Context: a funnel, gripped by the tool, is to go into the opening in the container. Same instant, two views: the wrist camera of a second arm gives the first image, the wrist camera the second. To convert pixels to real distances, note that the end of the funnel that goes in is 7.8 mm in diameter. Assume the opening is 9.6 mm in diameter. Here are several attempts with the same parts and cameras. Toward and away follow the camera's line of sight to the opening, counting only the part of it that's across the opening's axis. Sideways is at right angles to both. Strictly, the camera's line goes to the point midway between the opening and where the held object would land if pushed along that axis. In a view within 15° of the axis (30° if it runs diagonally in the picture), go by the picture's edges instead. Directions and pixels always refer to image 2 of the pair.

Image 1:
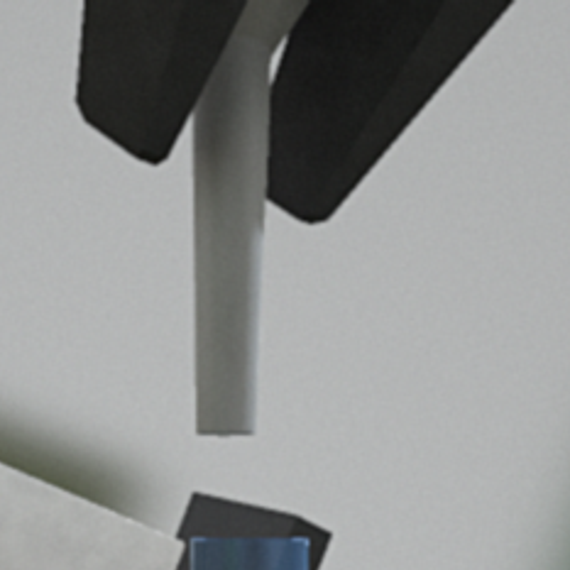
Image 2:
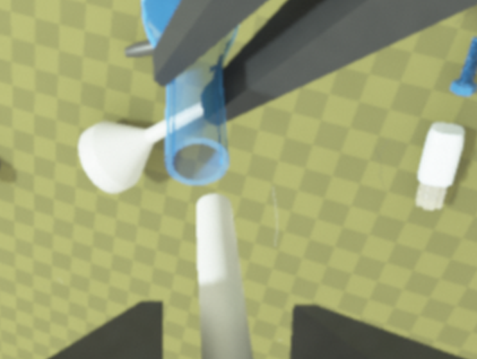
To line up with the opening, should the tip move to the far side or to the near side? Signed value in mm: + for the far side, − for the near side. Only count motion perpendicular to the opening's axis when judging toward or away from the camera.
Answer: -1

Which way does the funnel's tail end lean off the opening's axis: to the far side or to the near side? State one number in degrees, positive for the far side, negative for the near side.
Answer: -1

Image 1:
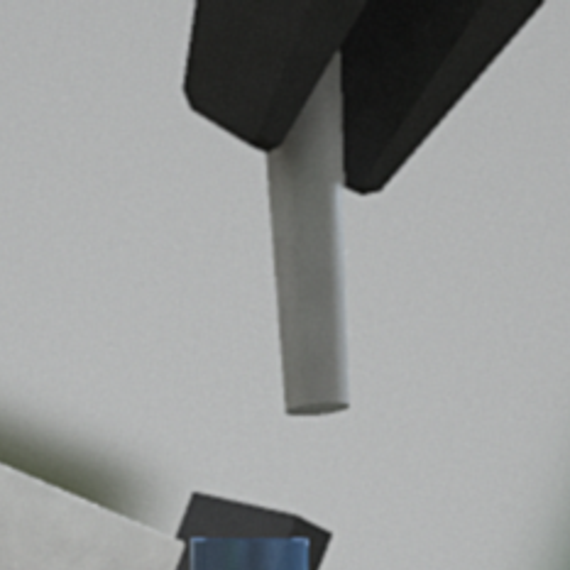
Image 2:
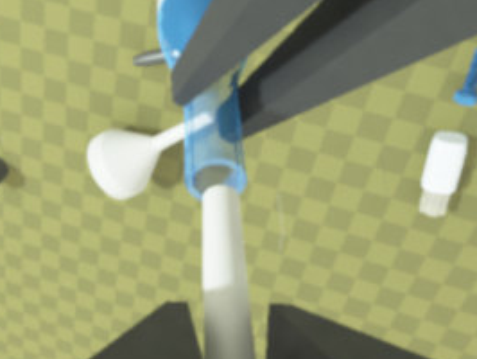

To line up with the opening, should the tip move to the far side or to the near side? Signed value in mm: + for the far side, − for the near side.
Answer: 8

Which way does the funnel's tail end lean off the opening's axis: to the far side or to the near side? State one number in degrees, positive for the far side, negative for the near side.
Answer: 5

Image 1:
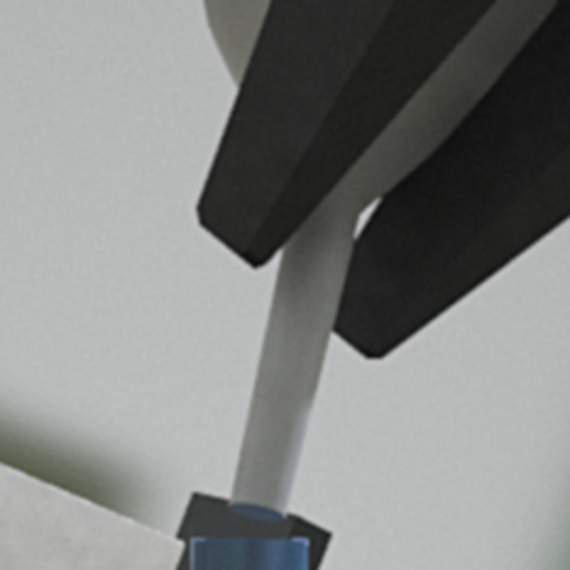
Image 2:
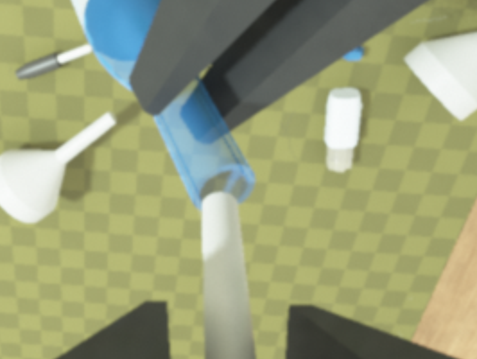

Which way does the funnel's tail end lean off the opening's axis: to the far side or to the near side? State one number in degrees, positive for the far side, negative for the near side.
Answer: -7

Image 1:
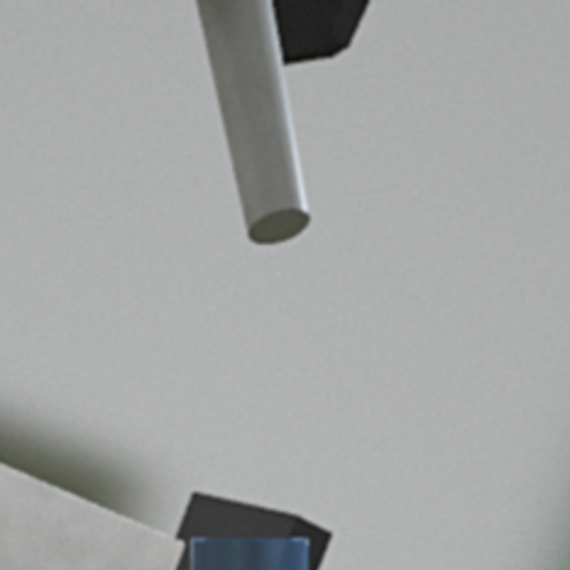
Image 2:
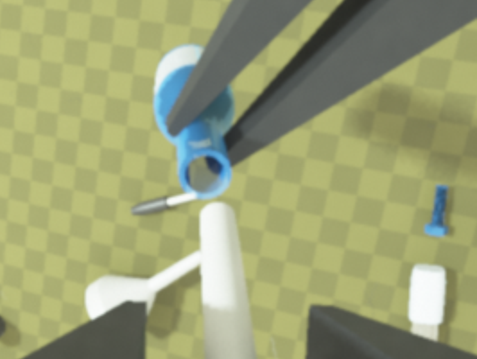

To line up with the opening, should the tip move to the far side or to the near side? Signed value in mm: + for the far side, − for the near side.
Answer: 4

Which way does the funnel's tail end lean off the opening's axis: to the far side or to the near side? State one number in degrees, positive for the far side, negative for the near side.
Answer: 15
